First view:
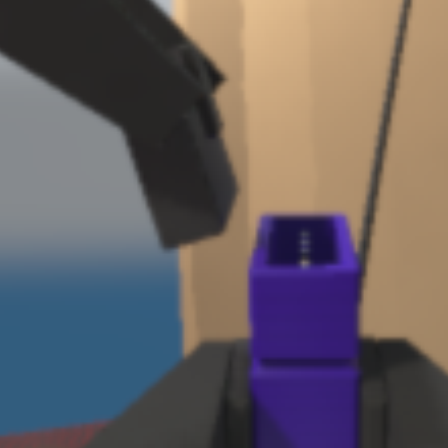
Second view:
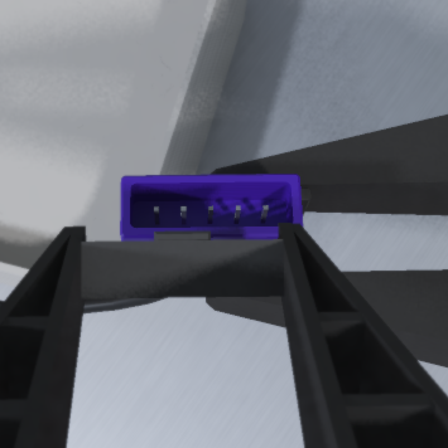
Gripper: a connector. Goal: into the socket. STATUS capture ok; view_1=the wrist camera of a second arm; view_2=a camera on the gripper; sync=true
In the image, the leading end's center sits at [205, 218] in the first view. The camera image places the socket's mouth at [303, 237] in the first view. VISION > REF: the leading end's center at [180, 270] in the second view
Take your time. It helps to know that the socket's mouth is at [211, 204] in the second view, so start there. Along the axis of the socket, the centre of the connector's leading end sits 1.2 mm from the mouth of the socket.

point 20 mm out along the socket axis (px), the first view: [302, 46]
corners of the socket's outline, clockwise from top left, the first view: [272, 215], [334, 215], [344, 265], [264, 266]
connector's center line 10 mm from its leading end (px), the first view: [176, 132]
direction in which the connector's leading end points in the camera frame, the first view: [0.30, 0.95, 0.12]
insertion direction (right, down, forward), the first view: [0.01, 0.99, 0.11]
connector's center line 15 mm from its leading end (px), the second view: [182, 269]
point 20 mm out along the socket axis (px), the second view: [215, 148]
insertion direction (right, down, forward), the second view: [0.00, 0.40, 0.92]
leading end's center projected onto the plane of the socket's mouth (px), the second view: [180, 272]
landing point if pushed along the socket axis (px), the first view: [205, 229]

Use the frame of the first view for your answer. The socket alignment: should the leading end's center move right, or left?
right

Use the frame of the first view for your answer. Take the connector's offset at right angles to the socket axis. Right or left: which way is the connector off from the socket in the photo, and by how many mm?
Left, 10.5 mm

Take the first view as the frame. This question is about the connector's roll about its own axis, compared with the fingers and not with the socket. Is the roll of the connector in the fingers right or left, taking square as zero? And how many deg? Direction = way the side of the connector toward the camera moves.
0 degrees

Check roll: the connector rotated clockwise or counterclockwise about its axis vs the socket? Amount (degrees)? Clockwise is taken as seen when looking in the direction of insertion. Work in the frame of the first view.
0 degrees

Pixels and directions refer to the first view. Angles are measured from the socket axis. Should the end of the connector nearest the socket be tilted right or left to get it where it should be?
left

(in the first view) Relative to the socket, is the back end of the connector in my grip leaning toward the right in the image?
No

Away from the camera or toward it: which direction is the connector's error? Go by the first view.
Away from the camera.

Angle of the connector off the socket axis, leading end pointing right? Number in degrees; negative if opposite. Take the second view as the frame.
-2

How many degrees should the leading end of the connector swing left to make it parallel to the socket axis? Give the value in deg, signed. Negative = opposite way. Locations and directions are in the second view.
-2

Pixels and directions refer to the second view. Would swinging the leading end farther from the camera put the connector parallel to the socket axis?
no

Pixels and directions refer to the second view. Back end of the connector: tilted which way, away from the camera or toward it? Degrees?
Toward the camera, 17°
